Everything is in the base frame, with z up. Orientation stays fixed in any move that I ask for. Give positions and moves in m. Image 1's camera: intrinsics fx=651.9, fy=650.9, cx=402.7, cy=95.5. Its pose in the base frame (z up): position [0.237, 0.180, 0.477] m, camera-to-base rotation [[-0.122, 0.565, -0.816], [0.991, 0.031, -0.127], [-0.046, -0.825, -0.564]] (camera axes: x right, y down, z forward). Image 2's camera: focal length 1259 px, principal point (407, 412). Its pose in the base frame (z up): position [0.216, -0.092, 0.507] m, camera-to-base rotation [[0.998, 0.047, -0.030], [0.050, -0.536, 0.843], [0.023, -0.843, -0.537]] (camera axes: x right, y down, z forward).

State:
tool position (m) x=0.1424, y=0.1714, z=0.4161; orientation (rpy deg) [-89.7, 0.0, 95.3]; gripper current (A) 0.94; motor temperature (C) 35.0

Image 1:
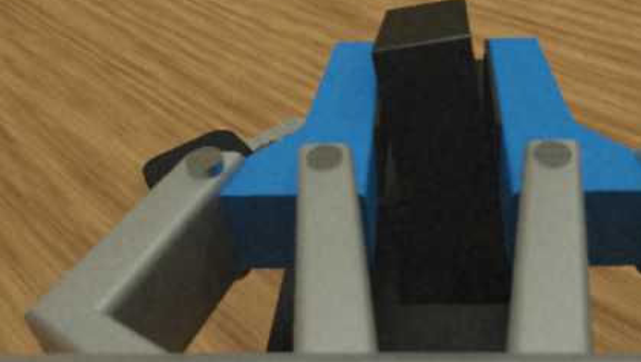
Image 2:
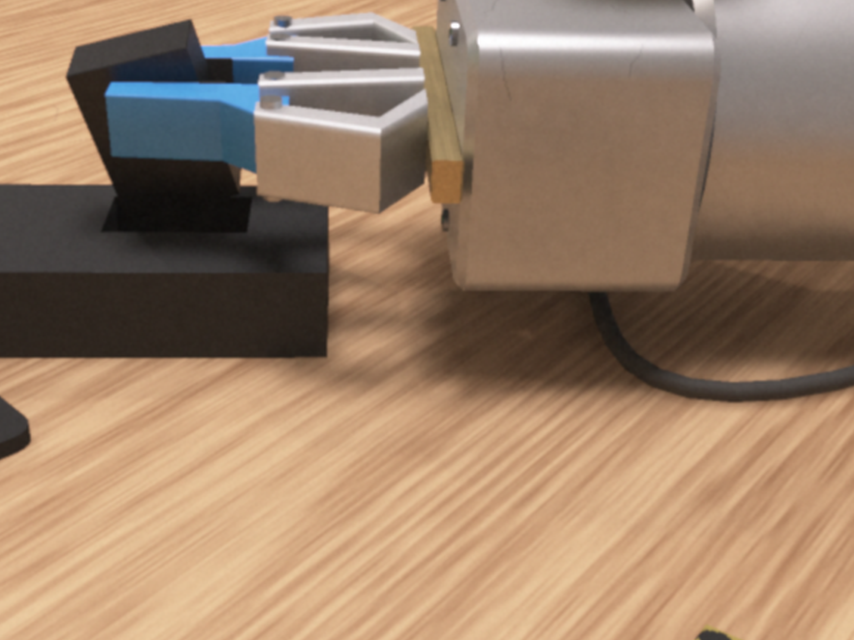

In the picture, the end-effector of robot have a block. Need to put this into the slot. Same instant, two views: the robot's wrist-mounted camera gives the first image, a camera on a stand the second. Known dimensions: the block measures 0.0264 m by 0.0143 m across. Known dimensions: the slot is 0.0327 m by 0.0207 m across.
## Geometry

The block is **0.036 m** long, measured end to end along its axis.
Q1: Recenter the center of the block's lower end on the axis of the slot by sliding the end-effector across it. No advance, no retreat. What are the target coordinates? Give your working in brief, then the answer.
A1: Now at x=0.1424, y=0.1714, z=0.4161
Move by x=-0.0019, y=-0.0002, z=0.0000
x: 0.1424 - 0.0019 = 0.1405
y: 0.1714 - 0.0002 = 0.1712
z: 0.4161 + 0.0000 = 0.4161
Answer: x=0.1405, y=0.1712, z=0.4161
